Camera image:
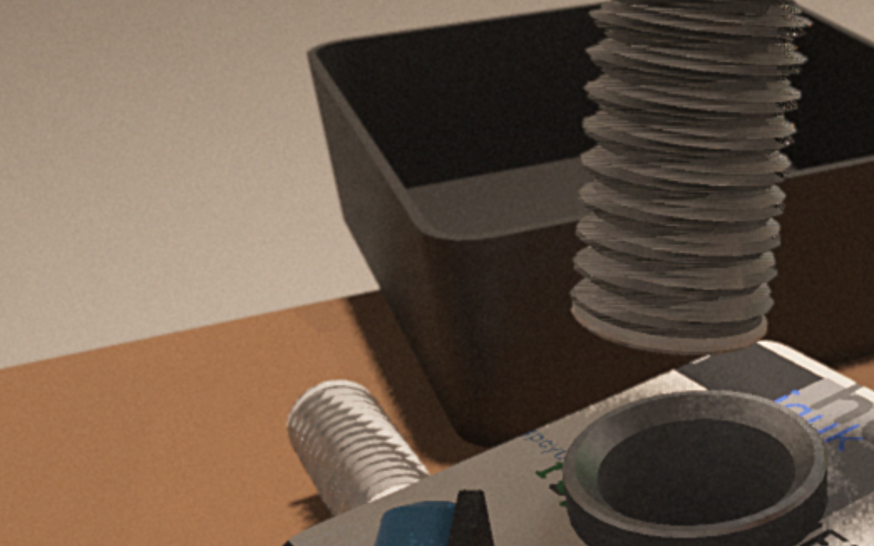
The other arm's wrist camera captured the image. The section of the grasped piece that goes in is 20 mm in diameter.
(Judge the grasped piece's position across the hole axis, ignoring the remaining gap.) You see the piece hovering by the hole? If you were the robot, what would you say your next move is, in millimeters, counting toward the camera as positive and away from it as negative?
+3 mm

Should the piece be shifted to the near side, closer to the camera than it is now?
Yes

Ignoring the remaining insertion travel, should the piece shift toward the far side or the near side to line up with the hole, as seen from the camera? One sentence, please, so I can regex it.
It should shift toward the near side.

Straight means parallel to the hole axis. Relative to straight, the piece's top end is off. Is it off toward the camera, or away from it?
away

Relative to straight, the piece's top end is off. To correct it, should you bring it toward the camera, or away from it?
toward

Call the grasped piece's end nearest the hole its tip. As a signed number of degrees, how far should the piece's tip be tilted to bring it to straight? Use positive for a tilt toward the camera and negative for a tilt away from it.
-8°

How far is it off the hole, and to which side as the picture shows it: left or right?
2 mm to the left

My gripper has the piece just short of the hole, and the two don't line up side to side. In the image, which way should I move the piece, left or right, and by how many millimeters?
Right, 2 mm

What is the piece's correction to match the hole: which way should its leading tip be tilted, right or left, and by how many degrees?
Right, 10 degrees

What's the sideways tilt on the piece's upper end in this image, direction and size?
Right, 10°

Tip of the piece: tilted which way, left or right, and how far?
10° to the left
